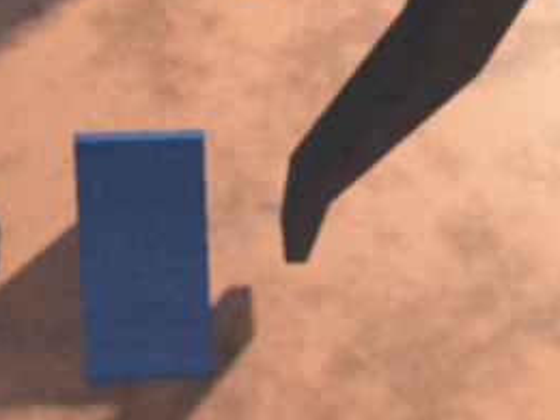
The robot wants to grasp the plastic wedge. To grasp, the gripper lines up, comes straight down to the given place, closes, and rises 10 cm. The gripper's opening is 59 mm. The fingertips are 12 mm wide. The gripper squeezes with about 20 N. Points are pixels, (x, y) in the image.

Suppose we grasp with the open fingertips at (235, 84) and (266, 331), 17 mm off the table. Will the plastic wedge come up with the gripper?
No
